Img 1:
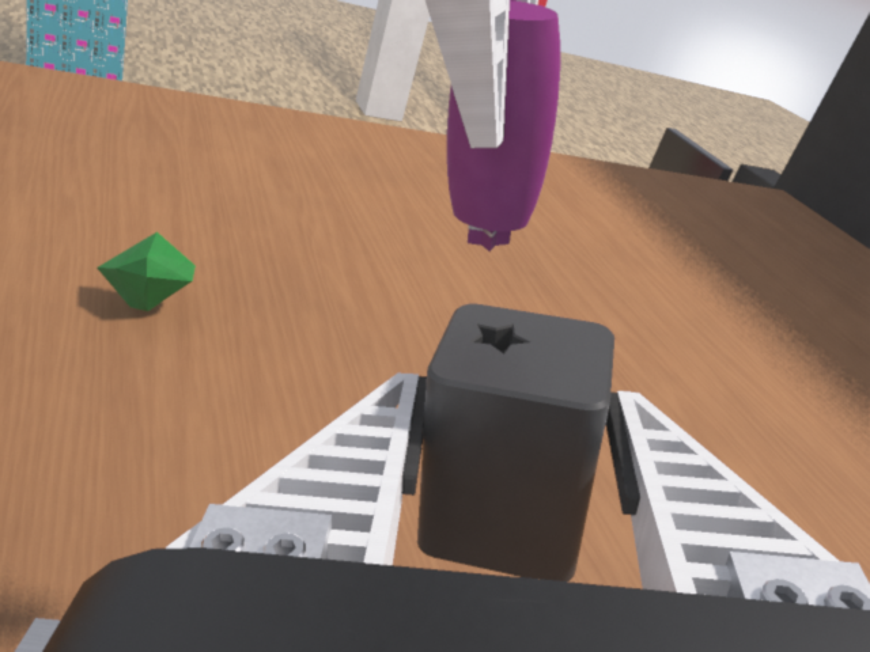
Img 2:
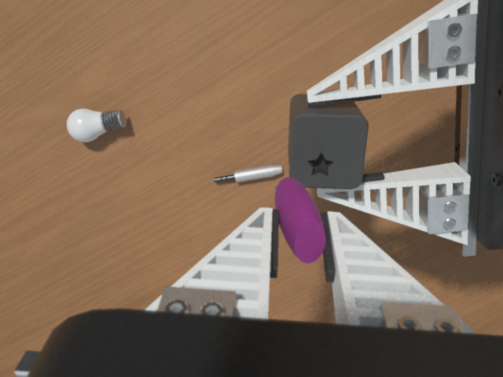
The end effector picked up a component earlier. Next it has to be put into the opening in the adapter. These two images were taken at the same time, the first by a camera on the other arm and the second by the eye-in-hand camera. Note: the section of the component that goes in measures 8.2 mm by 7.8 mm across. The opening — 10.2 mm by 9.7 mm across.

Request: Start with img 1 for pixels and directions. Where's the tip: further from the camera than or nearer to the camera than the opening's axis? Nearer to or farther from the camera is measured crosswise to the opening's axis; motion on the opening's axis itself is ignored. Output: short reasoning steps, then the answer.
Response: Img 1: tip at (487, 240), opening at (498, 336)
Img 2: tip at (285, 189), opening at (320, 165)
Let g be the gap along the axis, d the offset away from img 1's camera, and s the offset to the right in img 1
s ≈ -3.9 mm
In img 1 it looks 18.1 mm out along the axis: 0.87 g + 0.5 d + 0.01 s = 18.1
In img 2 it looks -15.1 mm across the axis (right is positive): -0.99 d + 0.16 s = -15.1
Solving: g = 12.4 mm, d = 14.6 mm
Answer: further
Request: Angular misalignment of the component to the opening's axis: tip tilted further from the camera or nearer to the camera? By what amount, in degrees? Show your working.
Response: If it were straight, the component would be seen about 67° from end-on
It's seen about 58° from end-on
Its rear end leans 67 - 58 = 9° nearer to the camera, so its tip points further from the camera
Answer: further, 9°
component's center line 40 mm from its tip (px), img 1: (511, 28)
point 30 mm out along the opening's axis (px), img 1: (516, 178)
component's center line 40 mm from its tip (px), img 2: (307, 238)
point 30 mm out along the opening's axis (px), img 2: (327, 196)
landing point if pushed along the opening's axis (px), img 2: (284, 177)
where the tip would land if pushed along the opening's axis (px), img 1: (482, 298)
